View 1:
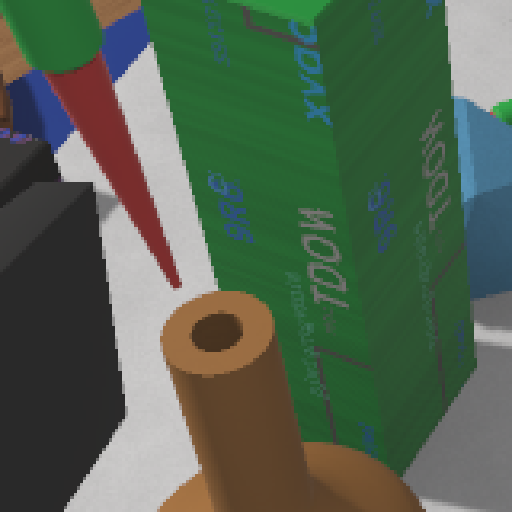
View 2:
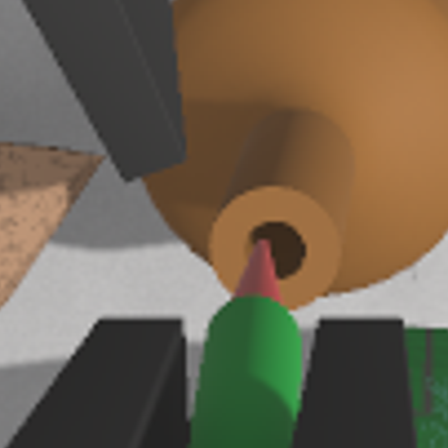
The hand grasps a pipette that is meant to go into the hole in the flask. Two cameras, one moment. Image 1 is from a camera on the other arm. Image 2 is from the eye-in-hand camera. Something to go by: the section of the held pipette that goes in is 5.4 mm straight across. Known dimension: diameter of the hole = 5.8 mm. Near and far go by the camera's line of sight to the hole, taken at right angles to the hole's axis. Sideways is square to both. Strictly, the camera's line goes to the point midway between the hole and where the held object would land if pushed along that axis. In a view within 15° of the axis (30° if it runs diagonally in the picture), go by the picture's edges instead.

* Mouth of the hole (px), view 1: x=217, y=332
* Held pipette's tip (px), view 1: x=176, y=285
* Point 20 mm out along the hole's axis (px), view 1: x=181, y=204
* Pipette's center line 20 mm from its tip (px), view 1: x=113, y=149
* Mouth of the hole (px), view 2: x=275, y=250
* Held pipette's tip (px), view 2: x=261, y=245
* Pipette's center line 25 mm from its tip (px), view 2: x=255, y=314
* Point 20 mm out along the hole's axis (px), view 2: x=257, y=317
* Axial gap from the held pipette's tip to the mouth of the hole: 12.0 mm
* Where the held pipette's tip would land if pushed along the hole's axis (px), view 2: x=272, y=208
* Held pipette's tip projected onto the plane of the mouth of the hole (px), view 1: x=198, y=358
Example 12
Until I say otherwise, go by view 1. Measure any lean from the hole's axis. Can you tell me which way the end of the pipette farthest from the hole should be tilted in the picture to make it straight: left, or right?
Right
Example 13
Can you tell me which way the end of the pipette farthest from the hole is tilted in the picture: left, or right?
Left
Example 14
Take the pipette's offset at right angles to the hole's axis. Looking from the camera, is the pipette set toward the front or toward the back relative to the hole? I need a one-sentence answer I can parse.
It is set toward the front.
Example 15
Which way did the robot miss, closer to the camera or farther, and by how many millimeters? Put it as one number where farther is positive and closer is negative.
-3.1 mm
